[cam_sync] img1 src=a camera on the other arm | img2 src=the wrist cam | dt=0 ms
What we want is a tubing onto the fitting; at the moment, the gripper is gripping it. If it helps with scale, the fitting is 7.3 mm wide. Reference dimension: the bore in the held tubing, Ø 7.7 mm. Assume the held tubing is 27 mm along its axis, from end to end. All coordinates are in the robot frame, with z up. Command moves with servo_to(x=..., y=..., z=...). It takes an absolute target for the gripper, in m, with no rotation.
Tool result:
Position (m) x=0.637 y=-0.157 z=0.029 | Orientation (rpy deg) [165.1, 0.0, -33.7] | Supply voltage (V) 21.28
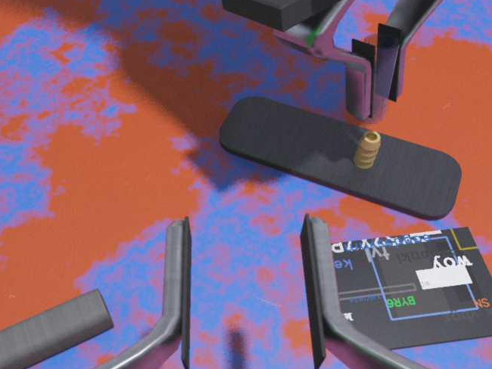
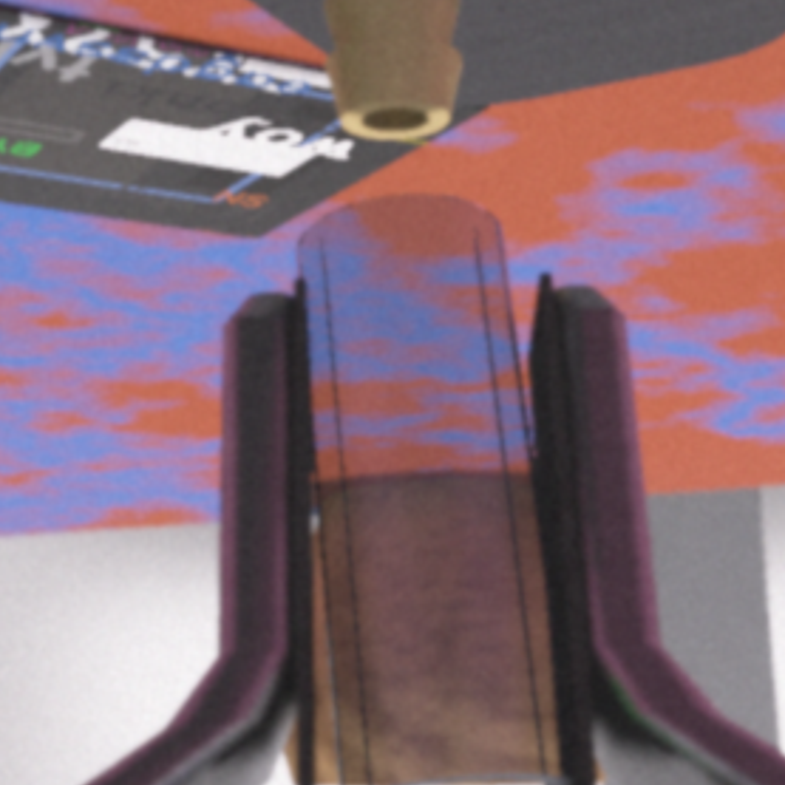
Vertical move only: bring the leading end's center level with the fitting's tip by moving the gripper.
servo_to(x=0.637, y=-0.157, z=0.021)
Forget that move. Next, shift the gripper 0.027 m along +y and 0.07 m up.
servo_to(x=0.637, y=-0.130, z=0.099)
